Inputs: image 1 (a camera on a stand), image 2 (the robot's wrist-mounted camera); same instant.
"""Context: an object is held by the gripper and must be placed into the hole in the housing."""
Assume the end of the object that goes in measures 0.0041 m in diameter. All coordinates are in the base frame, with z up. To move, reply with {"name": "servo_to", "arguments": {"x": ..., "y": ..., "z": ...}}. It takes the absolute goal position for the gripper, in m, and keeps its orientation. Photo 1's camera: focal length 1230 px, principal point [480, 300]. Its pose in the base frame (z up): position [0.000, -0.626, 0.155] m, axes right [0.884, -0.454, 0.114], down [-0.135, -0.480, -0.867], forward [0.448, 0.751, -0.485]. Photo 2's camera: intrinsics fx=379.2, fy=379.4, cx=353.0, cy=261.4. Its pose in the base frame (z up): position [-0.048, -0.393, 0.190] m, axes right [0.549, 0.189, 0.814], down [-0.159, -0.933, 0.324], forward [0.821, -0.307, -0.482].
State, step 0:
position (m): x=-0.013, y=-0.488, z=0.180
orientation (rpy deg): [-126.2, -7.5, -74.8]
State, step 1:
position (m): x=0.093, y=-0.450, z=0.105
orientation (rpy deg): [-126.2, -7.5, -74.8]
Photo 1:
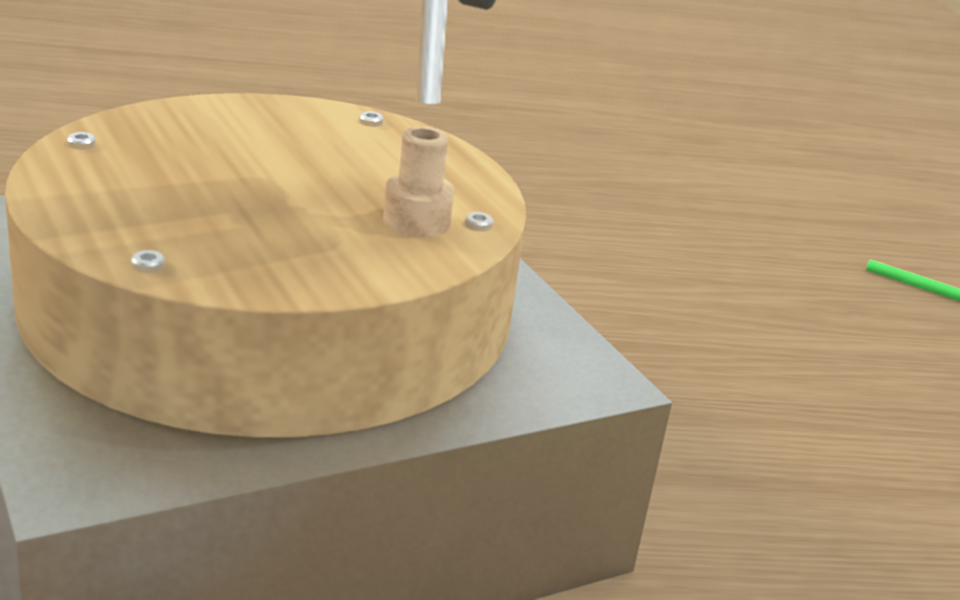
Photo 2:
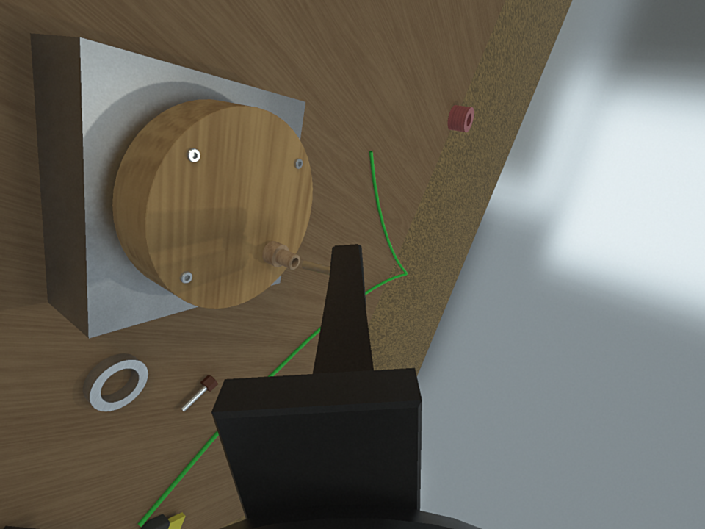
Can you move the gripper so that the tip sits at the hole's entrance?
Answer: {"name": "servo_to", "arguments": {"x": 0.093, "y": -0.451, "z": 0.099}}

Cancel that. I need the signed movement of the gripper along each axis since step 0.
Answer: x=0.106, y=0.038, z=-0.075

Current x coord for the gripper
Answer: 0.093 m
